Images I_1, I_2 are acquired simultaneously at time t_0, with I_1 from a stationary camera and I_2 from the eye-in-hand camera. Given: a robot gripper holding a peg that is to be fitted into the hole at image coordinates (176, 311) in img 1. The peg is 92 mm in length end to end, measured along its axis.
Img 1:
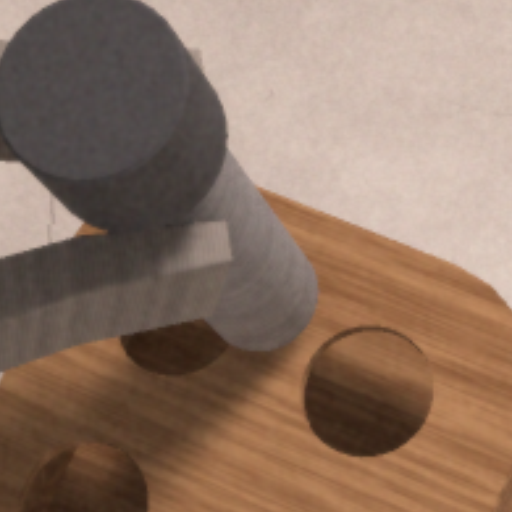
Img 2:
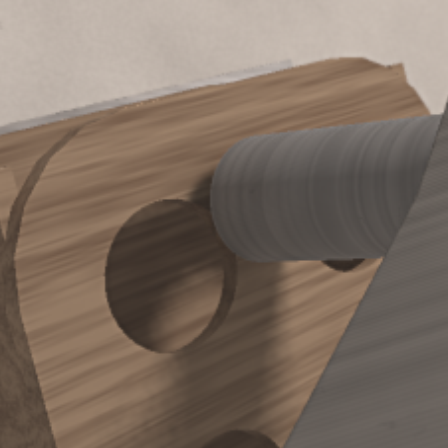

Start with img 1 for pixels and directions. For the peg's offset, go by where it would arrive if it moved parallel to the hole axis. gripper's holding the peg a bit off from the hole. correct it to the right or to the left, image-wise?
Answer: to the left
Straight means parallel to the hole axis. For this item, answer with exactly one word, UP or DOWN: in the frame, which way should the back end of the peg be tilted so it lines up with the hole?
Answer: UP
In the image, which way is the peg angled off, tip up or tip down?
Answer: Tip up
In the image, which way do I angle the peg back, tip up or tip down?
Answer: Tip down
